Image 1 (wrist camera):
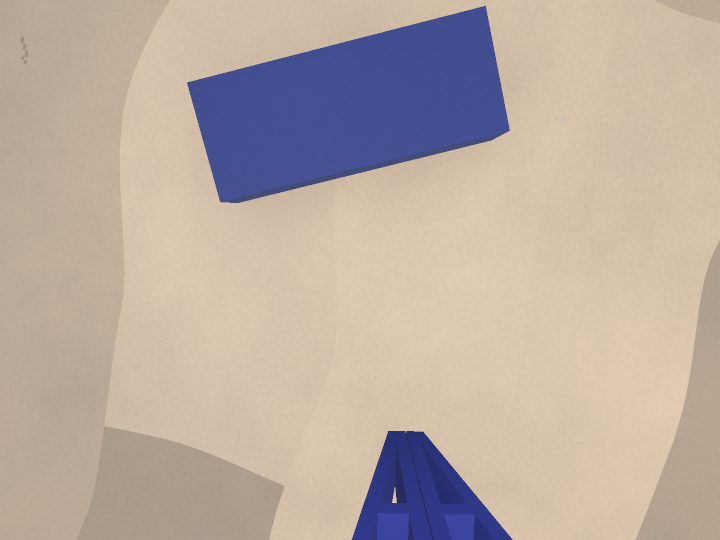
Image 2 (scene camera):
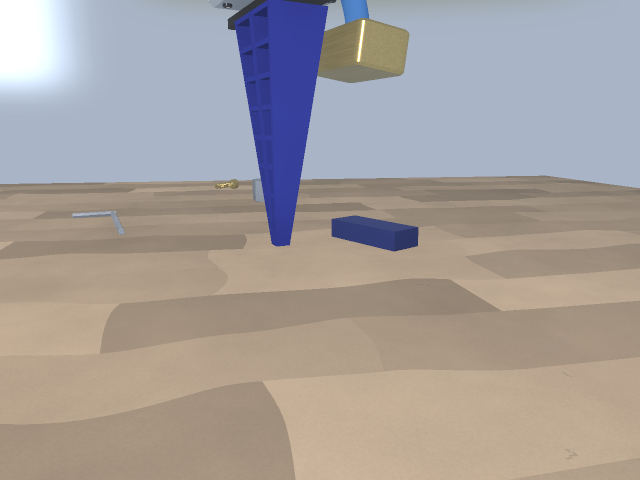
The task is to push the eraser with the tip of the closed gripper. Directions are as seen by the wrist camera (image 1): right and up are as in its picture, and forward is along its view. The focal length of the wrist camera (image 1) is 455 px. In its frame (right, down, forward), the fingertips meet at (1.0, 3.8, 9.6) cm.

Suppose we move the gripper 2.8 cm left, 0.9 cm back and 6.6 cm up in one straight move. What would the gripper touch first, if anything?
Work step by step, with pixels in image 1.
Path of the gripper's tip: (405, 448) to (263, 118)
Height above the table: 0.7 cm to 0.8 cm
After 5.5 cm, a finger hits the eraser at (274, 185).
Answer: The eraser
